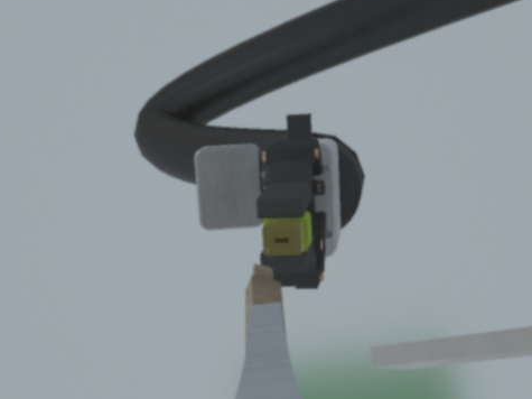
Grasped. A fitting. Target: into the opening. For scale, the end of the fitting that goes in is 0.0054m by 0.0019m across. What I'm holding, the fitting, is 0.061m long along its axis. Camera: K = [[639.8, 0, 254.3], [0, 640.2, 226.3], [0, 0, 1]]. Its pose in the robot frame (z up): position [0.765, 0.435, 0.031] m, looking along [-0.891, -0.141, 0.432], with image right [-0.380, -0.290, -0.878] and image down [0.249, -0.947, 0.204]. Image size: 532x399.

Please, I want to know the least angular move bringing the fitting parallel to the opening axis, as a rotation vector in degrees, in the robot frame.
[4, -6, 16]
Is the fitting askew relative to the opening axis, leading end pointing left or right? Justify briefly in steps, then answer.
Leading end at (262, 268)
10 mm back along its center line: (263, 287)
If it were straight, that would be at (255, 278)
The difference has a component of 7.2 px right
At about 3.83 px/mm, that's 7.2 / 3.83 = 1.9 mm
Its back end leans asin(1.9 / 10) = 11° that way, so its leading end points left
Answer: Left
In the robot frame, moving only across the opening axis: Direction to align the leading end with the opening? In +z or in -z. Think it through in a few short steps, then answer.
Move right ≈ -4.6 mm, along [-0.21, -0.29, -0.93]
Move down in the image ≈ 8.2 mm, along [0.06, -0.96, 0.29]
z: -4.6 × -0.93 + 8.2 × 0.29 = 6.7 mm
Answer: +z
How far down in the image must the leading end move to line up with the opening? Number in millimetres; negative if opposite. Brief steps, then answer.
Leading end at (262, 268), opening at (281, 240)
Gap along the axis ≈ 69.6 mm
Pushed straight in, it lands at (293, 220)
Its miss has a component of 21.2 px up in the image
Scale that way ≈ 2.59 px/mm
Offset = 21.2 / 2.59 = 8.2 mm
Answer: 8.2
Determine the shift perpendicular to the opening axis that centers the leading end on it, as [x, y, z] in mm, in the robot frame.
[1.5, -6.5, 6.6]
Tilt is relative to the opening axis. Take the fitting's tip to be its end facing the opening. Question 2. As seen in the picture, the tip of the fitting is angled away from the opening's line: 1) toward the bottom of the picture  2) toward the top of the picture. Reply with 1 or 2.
2
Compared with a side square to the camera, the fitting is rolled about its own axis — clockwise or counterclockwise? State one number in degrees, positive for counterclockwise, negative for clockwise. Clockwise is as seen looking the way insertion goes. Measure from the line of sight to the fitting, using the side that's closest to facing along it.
-21
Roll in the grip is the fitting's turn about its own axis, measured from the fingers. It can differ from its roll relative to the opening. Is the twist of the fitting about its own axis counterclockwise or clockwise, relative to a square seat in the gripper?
Clockwise
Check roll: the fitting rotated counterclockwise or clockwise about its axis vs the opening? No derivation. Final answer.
Clockwise
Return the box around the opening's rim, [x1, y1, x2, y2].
[274, 237, 289, 243]
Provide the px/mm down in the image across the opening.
2.6
